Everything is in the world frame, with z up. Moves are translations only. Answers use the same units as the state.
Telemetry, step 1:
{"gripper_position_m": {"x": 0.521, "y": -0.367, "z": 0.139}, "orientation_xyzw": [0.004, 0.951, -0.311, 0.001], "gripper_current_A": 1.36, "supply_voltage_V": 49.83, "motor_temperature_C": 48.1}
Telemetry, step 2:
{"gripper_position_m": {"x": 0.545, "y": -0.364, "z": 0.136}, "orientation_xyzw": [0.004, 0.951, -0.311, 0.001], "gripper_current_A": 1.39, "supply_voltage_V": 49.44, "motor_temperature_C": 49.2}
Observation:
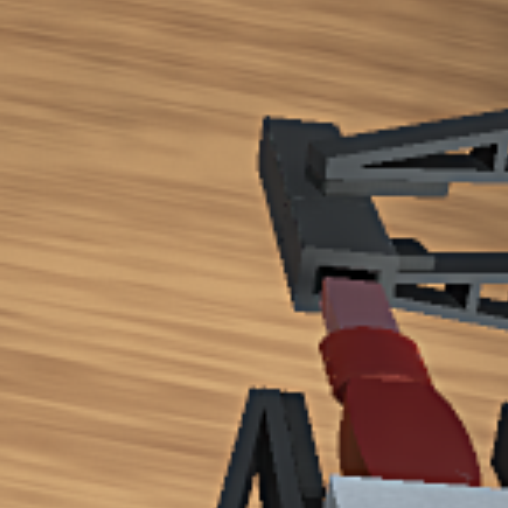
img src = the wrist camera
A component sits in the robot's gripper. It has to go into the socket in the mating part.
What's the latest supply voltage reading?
49.44 V
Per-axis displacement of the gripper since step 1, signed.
{"x": 0.024, "y": 0.003, "z": -0.003}
